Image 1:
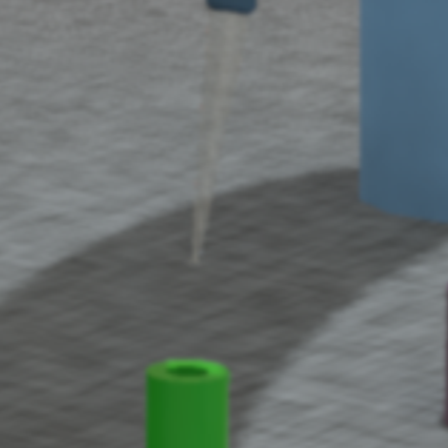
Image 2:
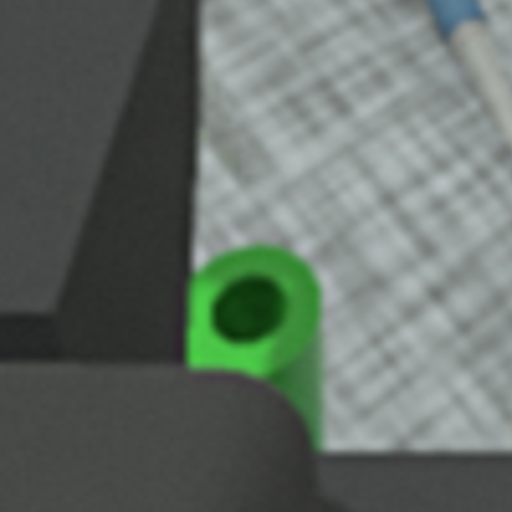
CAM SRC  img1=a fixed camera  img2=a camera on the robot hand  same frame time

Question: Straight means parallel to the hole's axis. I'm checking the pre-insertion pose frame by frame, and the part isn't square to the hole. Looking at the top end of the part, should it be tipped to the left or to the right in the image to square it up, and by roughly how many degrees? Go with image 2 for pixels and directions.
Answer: To the right, about 11°
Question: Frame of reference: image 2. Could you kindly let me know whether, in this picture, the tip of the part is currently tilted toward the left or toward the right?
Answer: The tip is tilted toward the right.
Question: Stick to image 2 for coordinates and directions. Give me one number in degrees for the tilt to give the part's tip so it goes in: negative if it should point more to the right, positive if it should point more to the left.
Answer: +11°
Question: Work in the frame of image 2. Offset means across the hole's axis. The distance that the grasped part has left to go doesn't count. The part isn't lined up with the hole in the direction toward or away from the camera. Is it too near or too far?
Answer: Too far
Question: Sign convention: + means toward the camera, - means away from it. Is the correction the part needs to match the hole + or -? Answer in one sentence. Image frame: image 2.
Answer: The correction is +.
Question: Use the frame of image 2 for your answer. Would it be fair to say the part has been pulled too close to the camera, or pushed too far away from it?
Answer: pushed
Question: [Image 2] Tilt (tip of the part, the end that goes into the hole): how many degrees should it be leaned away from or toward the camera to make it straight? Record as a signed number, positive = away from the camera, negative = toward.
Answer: -6°
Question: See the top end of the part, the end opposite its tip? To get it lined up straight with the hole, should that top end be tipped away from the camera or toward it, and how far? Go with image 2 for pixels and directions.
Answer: Away from the camera, 6 degrees.
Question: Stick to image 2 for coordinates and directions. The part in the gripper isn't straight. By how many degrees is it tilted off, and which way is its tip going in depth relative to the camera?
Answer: 6°, tip away from the camera
